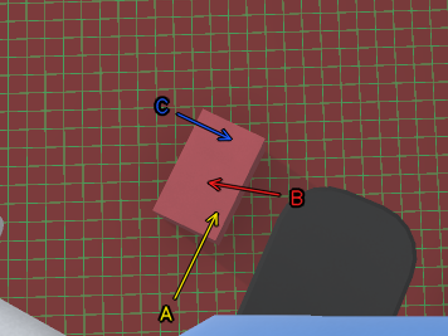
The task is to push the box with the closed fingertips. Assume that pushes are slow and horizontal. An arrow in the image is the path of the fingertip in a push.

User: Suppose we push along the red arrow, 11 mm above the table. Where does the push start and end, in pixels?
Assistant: From (279, 194) to (209, 182)

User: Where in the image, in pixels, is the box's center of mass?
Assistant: (211, 179)

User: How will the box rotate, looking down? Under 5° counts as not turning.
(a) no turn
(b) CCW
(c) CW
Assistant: a
